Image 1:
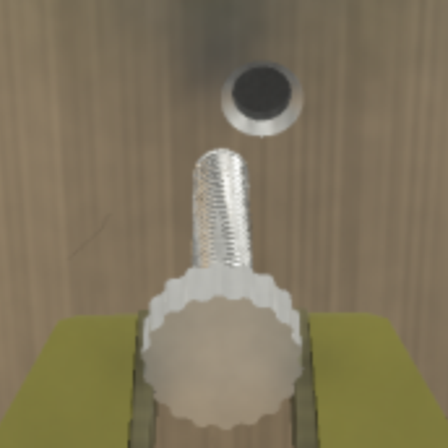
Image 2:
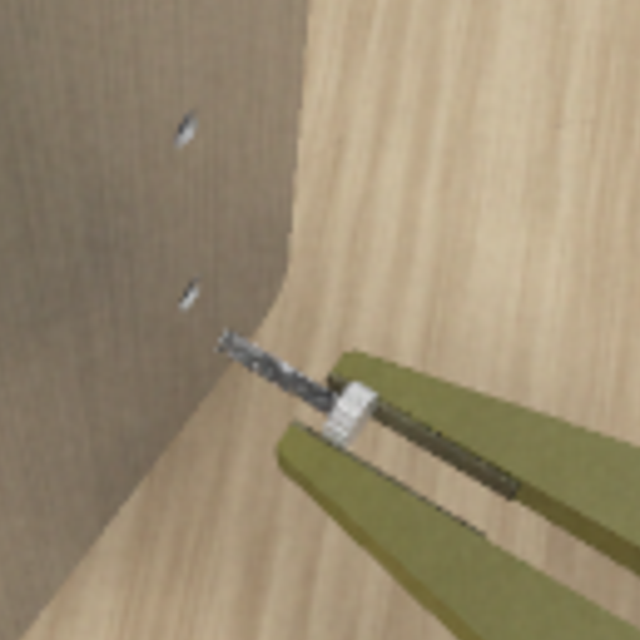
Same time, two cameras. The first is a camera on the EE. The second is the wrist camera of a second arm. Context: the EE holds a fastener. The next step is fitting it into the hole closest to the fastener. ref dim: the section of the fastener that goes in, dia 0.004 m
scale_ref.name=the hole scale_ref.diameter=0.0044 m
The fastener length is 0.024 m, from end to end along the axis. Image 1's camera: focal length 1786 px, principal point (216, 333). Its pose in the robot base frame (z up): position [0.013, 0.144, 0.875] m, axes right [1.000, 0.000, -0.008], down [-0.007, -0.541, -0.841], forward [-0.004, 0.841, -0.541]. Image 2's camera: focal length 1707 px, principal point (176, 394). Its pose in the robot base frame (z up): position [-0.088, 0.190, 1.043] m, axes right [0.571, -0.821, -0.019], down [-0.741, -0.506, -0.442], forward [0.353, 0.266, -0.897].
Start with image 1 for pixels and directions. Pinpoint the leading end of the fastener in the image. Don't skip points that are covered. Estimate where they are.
(221, 172)
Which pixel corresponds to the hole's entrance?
(262, 98)
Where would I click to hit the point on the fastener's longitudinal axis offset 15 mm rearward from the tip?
(222, 282)
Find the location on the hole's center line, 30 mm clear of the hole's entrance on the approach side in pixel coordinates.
(273, 314)
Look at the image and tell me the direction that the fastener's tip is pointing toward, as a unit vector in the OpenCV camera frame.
[0.00, -0.54, 0.84]
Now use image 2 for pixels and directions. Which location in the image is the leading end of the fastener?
(223, 339)
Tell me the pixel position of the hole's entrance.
(191, 292)
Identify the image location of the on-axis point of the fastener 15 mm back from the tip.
(307, 389)
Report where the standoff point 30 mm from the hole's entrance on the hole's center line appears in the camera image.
(359, 392)
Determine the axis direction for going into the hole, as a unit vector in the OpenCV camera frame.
[-0.82, -0.51, 0.27]
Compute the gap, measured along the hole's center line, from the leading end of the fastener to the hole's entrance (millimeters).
8.0
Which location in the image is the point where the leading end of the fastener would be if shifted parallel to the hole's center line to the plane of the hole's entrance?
(180, 313)
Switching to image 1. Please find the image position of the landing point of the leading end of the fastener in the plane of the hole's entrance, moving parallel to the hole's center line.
(221, 123)
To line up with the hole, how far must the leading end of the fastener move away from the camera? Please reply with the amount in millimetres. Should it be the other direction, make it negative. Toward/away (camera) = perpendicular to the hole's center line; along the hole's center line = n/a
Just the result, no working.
-1.9
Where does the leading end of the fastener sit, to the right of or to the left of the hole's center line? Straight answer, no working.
Left
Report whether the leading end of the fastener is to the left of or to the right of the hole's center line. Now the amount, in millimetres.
3.1 mm left
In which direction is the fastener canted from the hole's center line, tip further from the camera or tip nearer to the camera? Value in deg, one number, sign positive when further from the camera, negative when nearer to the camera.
0
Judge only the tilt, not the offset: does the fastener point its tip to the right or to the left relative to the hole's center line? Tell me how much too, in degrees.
0°
